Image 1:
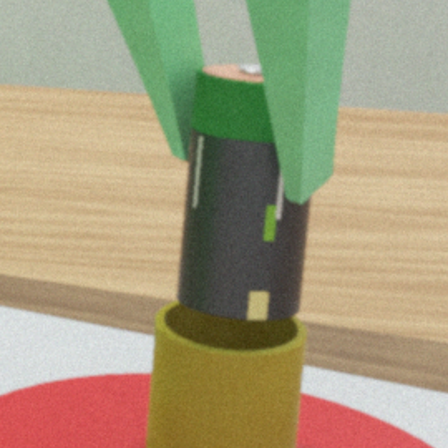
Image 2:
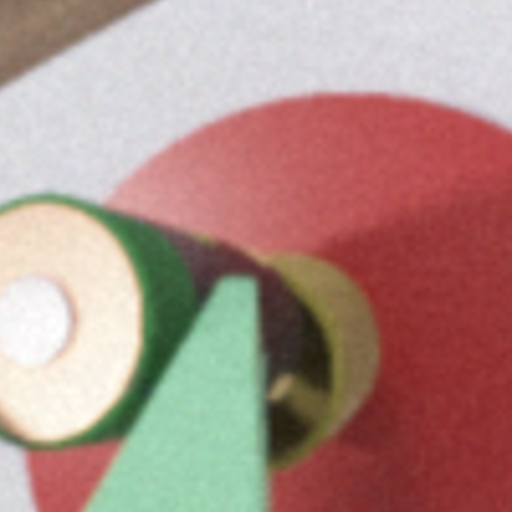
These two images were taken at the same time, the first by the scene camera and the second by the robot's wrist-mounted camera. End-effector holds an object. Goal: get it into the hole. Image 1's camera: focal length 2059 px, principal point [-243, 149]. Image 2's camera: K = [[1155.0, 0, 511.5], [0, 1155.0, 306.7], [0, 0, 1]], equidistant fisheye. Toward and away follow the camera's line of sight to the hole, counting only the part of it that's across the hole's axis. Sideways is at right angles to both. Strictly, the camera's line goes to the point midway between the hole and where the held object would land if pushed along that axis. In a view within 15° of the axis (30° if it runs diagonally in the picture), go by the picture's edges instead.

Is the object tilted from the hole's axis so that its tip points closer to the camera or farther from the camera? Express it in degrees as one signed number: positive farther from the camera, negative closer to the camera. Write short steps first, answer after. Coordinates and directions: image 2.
Tip at [215, 334]
50 mm back along its center line: [36, 321]
If it were straight, that would be at [74, 382]
The difference has a component of 15.5 px farther from the camera
At about 8.91 px/mm, that's 15.5 / 8.91 = 1.7 mm
Its rear end leans asin(1.7 / 50) = 2° that way, so its tip points closer to the camera
So: -2
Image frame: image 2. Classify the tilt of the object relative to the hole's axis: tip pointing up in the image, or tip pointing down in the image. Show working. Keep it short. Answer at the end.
Tip at [215, 334]
50 mm back along its center line: [36, 321]
If it were straight, that would be at [74, 382]
The difference has a component of 71.9 px up in the image
At about 10.05 px/mm, that's 71.9 / 10.05 = 7.2 mm
Its rear end leans asin(7.2 / 50) = 8° that way, so its tip points down in the image
So: down
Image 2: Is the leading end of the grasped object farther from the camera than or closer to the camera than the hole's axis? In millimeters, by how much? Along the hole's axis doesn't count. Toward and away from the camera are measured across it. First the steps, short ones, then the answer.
Image 2: tip at [215, 334], hole at [238, 369]
Image 1: tip at [237, 304], hole at [230, 323]
Let g be the gap along the axis, d the offset away from image 2's camera, and s the offset downward in image 2
s ≈ -5.8 mm
In image 2 it looks 0.8 mm out along the axis: 0.29 g + 0.95 d + 0.06 s = 0.8
In image 1 it looks 4.1 mm out along the axis: 0.92 g + 0.11 d - 0.37 s = 4.1
Solving: g = 2.1 mm, d = 0.6 mm
So: 0.6 mm farther
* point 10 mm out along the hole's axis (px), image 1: [234, 279]
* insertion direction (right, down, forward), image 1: [-0.01, 0.95, 0.32]
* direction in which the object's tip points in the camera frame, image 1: [-0.05, 0.98, 0.19]
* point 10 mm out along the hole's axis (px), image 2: [218, 379]
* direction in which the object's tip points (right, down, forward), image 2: [0.12, 0.05, 0.99]
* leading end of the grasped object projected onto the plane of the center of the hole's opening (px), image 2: [219, 333]
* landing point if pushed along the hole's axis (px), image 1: [236, 313]
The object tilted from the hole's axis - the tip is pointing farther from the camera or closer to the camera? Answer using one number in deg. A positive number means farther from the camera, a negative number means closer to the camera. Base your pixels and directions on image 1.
-8
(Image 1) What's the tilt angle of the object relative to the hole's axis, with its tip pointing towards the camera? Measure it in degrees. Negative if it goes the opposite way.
+8
